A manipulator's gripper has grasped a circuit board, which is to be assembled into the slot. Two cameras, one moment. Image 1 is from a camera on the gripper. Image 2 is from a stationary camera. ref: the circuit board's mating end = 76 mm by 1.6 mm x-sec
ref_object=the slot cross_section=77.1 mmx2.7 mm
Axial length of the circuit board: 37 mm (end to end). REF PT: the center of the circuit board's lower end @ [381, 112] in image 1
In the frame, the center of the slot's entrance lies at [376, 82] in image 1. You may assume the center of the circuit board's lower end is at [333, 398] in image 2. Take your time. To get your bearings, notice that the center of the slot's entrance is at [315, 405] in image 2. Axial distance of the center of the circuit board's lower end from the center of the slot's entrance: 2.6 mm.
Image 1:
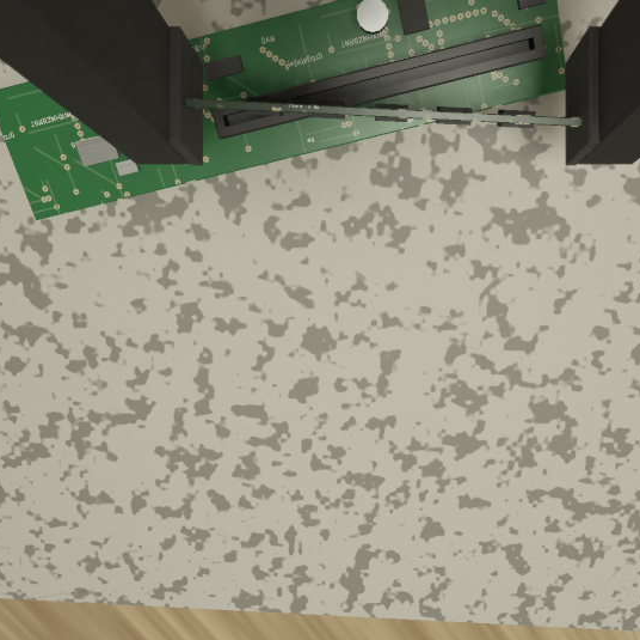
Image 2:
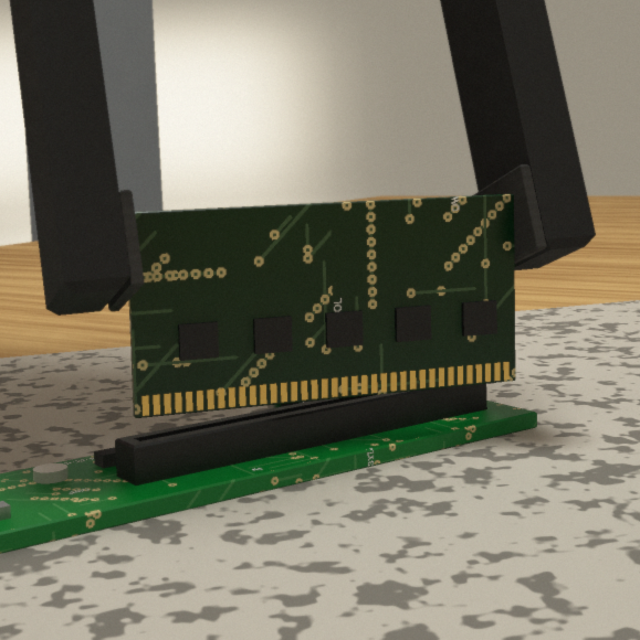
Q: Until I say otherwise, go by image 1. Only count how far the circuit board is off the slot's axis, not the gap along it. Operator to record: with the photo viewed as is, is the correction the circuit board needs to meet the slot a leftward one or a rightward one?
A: Leftward
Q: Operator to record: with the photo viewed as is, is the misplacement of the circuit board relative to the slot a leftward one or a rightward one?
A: Rightward
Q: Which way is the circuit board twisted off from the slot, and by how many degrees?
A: Clockwise, 16°
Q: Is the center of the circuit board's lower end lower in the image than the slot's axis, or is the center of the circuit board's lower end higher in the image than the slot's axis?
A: Lower
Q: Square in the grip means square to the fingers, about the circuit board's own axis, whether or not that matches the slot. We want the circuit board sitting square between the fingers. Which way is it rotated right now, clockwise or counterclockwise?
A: Right now it's rotated clockwise, by 3°.
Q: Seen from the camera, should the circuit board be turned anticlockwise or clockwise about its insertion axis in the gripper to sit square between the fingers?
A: Anticlockwise
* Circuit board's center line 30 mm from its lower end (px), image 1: [384, 112]
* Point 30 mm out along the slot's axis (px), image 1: [376, 76]
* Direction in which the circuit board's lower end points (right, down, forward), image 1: [-0.02, -0.33, 0.94]
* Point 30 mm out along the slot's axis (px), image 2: [309, 251]
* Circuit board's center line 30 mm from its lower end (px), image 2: [329, 240]
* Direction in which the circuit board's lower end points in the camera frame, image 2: [0.03, 0.99, 0.10]
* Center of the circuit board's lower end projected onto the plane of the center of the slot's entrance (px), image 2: [334, 411]
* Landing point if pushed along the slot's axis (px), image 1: [381, 112]
